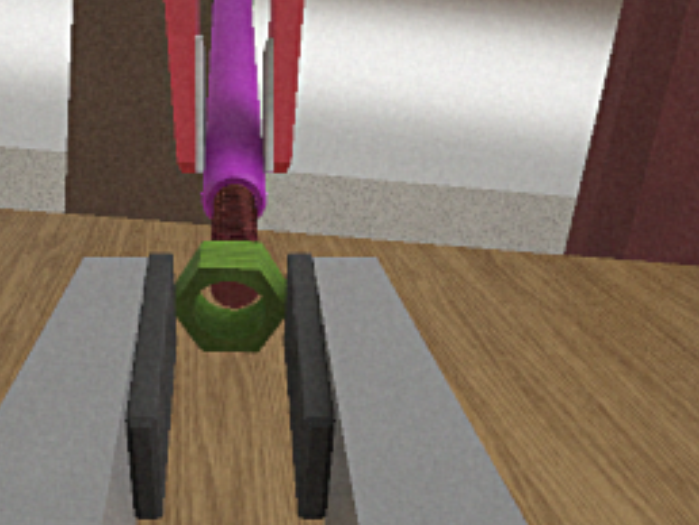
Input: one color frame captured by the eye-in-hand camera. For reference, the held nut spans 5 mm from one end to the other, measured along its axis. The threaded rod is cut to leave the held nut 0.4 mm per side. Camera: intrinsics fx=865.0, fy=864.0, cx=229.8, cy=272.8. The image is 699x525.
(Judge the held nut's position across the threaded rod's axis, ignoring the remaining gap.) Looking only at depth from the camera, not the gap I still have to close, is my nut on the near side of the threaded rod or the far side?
It's on the near side.
